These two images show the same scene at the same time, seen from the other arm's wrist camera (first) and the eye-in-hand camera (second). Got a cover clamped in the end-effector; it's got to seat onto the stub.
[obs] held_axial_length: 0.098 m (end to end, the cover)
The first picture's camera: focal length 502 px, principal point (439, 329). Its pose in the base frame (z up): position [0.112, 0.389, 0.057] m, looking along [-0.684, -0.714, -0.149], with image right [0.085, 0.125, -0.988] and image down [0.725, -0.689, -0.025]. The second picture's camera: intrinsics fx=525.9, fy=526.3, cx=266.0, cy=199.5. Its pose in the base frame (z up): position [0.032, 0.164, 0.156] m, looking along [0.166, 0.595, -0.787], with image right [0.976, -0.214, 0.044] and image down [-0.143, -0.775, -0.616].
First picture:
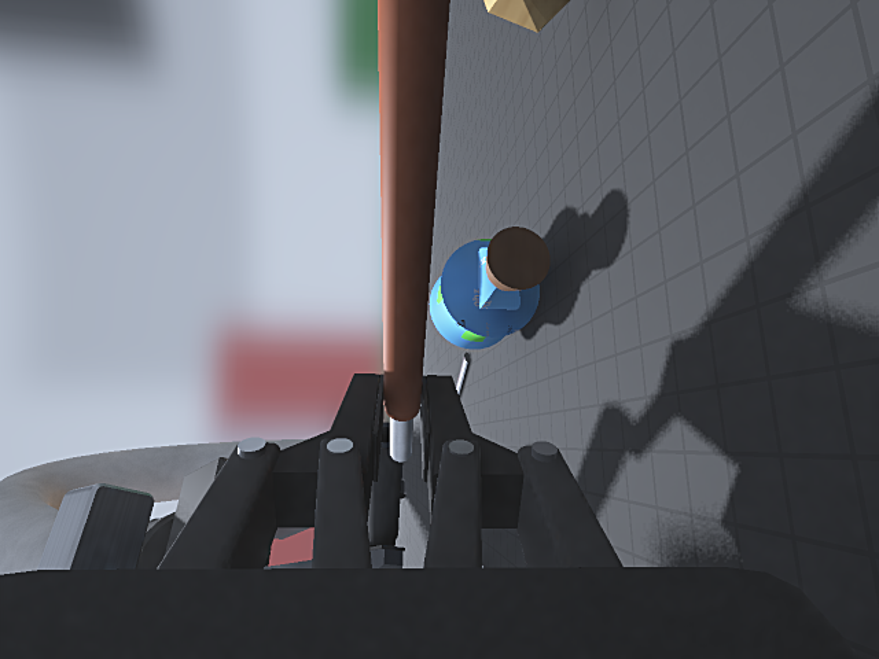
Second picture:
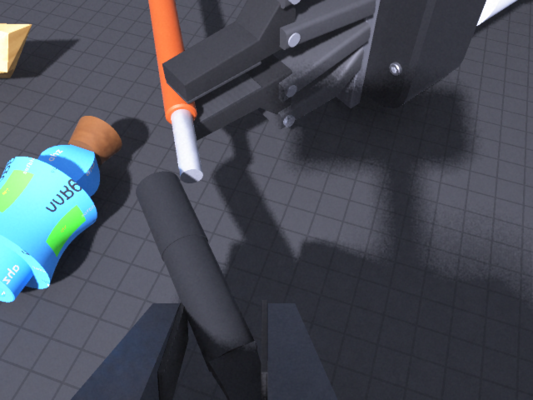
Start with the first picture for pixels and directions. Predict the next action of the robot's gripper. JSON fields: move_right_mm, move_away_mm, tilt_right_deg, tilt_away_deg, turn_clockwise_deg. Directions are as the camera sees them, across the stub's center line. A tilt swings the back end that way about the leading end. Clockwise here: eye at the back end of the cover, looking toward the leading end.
{"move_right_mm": 4.7, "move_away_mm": -9.1, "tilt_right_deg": 1, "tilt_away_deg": 13, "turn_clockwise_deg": 0}
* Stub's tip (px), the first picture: (401, 452)
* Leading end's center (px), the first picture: (385, 434)
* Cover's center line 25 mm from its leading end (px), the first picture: (384, 487)
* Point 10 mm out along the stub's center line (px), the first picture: (400, 468)
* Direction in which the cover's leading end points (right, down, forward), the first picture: [0.08, -0.83, -0.55]
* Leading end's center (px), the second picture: (157, 186)
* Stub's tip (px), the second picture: (191, 176)
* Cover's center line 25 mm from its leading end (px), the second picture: (191, 264)
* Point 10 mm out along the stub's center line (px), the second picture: (196, 206)
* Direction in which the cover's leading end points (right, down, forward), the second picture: [-0.43, -0.74, 0.52]
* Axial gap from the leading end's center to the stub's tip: 5.1 mm
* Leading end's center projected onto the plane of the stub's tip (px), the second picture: (155, 170)
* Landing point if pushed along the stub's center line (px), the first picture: (385, 425)
